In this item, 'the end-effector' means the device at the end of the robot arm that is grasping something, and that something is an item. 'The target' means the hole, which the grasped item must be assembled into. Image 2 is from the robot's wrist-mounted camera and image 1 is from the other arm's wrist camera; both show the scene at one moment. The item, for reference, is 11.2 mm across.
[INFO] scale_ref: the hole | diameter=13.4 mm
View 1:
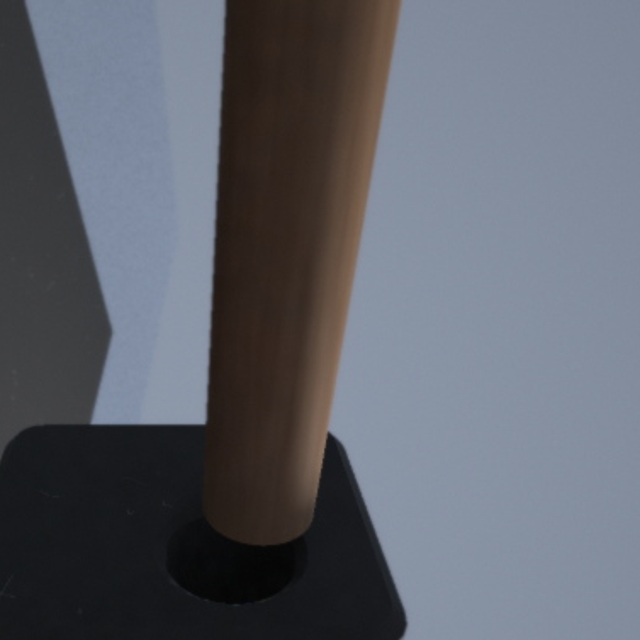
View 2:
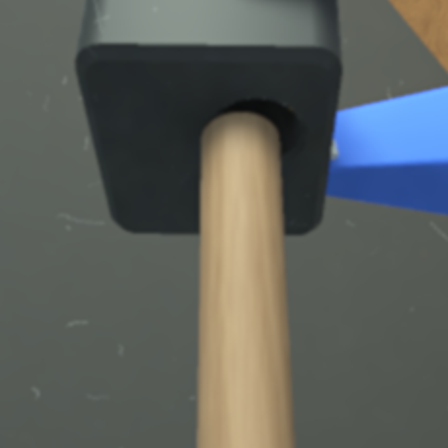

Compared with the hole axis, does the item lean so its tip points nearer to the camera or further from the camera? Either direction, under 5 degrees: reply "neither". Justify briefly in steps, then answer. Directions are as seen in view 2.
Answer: If it were straight, the item would be seen about 48° from end-on
It's seen about 47° from end-on
Its rear end leans 48 - 47 = 1° nearer to the camera, so its tip points further from the camera
Answer: neither
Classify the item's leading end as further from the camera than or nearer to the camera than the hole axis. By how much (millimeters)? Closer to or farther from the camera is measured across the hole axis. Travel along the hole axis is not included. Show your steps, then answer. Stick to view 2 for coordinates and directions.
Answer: View 2: tip at (240, 140), hole at (256, 136)
View 1: tip at (257, 507), hole at (230, 548)
Let g be the gap along the axis, d the offset away from view 2's camera, and s the offset to the right in view 2
s ≈ -2.4 mm
In view 2 it looks 0.7 mm out along the axis: 0.74 g + 0.68 d + 0.01 s = 0.7
In view 1 it looks 2.4 mm across the axis (right is positive): -1.0 d + 0.1 s = 2.4
Solving: g = 3.4 mm, d = -2.6 mm
Answer: Nearer, 2.6 mm
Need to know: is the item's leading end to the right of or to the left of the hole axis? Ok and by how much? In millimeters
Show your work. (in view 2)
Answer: Tip at (240, 140), hole at (256, 136)
Gap along the axis ≈ 3.4 mm
Pushed straight in, it lands at (240, 123)
Its miss has a component of 16.1 px to the left
Scale that way ≈ 6.74 px/mm
Offset = 16.1 / 6.74 = 2.4 mm
Answer: Left, 2.4 mm
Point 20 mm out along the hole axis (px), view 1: (241, 369)
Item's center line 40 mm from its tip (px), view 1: (307, 47)
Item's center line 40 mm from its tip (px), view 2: (245, 393)
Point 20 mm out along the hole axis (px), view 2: (255, 245)
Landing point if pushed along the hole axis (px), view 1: (255, 532)
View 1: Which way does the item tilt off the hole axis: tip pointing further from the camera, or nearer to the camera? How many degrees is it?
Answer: Further, 2 degrees
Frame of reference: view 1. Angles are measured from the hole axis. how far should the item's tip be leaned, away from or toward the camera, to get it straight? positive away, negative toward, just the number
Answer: -2°
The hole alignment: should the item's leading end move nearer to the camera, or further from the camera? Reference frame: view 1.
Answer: Nearer
